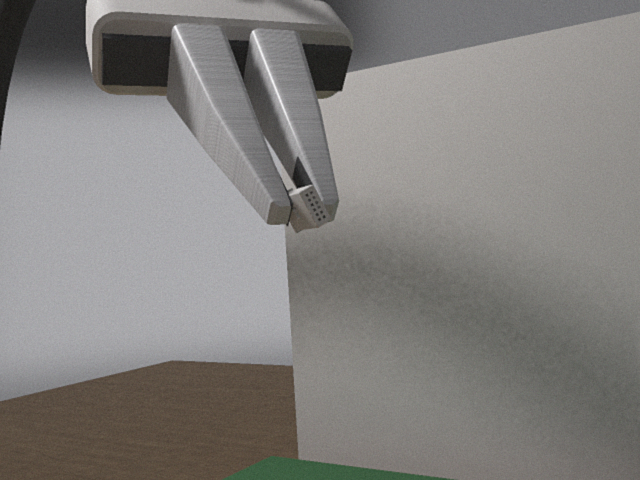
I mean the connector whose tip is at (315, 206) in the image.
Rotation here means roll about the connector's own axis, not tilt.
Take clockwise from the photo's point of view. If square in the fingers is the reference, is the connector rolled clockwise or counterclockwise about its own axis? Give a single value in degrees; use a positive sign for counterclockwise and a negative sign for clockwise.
26
